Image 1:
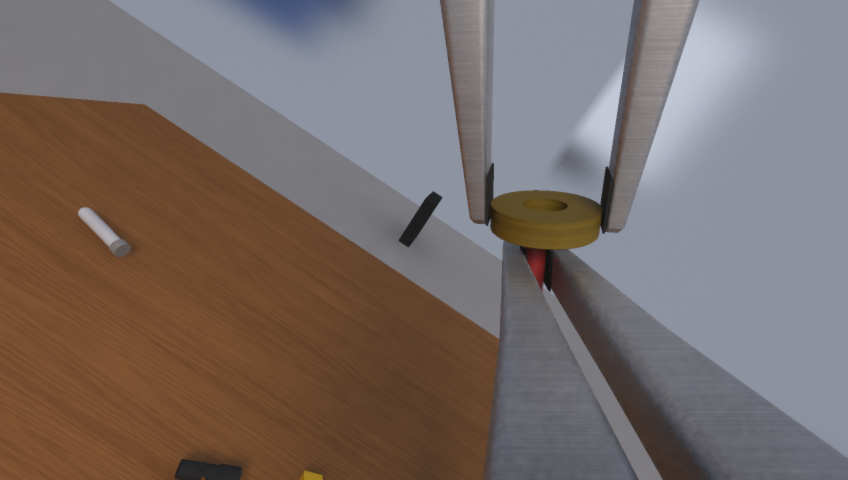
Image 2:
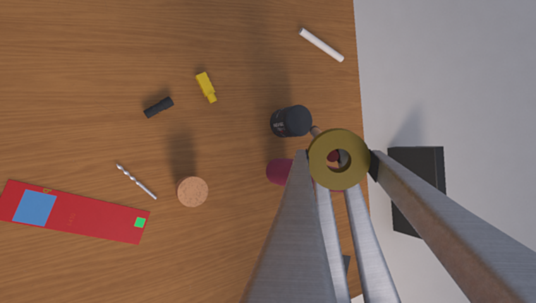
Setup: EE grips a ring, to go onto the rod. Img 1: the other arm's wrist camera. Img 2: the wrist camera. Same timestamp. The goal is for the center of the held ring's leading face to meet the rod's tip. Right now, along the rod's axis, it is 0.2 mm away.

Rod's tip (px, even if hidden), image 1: x=536, y=229
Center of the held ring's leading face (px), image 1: x=543, y=229
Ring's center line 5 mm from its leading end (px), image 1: x=544, y=214
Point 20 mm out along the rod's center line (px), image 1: x=541, y=165
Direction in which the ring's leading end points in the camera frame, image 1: [0.02, 0.93, 0.37]
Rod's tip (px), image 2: x=332, y=156
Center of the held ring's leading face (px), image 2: x=336, y=157
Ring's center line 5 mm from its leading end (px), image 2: x=337, y=159
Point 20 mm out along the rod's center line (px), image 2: x=339, y=165
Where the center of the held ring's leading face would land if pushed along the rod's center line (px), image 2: x=335, y=157
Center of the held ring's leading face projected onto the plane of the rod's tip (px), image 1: x=543, y=230
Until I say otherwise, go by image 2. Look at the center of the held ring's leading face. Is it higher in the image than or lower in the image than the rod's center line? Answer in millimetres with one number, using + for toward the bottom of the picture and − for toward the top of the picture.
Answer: 0
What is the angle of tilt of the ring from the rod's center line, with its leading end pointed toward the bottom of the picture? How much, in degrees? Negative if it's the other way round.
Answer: -0.2
